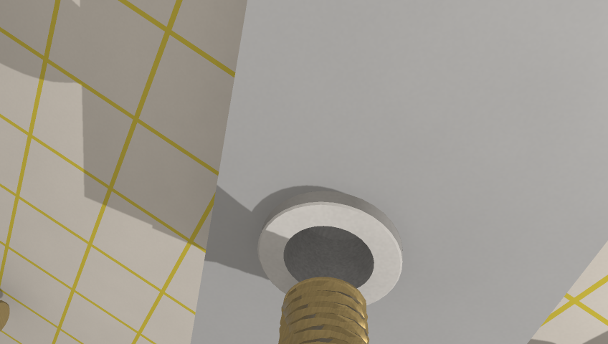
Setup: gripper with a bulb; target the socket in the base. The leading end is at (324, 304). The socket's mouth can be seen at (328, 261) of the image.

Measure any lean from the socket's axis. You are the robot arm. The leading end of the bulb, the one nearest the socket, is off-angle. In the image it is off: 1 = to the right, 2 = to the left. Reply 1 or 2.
2

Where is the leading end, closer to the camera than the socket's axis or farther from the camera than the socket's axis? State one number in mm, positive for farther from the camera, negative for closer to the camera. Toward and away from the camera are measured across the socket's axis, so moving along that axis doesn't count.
6.3

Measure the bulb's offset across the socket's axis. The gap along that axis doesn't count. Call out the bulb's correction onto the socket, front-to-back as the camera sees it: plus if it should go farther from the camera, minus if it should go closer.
-6.3 mm

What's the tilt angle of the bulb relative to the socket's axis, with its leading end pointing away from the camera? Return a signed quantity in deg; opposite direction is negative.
1

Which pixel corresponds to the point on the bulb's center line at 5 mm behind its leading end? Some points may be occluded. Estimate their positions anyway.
(323, 324)

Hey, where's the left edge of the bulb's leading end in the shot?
(285, 300)

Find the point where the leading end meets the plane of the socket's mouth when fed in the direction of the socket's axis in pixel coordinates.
(327, 283)

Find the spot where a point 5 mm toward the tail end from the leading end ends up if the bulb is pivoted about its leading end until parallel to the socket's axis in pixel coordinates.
(320, 324)
